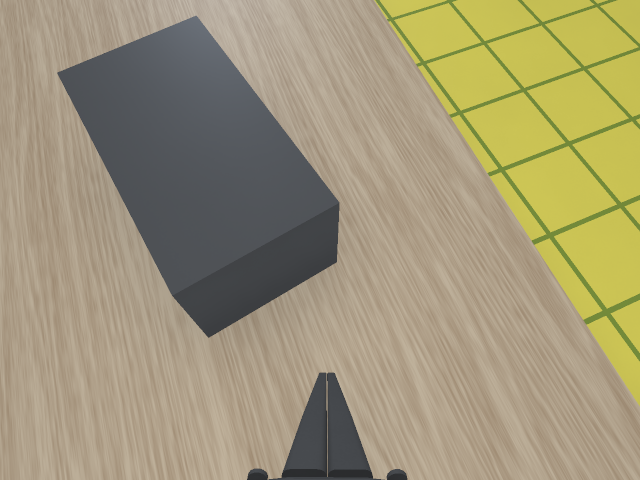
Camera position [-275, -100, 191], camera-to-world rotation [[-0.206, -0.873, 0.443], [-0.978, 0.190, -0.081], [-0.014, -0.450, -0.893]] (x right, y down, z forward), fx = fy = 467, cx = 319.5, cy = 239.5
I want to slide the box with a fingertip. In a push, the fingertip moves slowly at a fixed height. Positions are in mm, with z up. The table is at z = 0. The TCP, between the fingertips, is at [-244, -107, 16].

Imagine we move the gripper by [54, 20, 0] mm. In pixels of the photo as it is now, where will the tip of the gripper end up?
[253, 257]

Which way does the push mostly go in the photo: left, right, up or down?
up

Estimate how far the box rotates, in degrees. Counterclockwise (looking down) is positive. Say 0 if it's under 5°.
0

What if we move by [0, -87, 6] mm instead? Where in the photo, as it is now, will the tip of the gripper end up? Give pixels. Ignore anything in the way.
[555, 325]

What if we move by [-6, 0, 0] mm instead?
[330, 393]
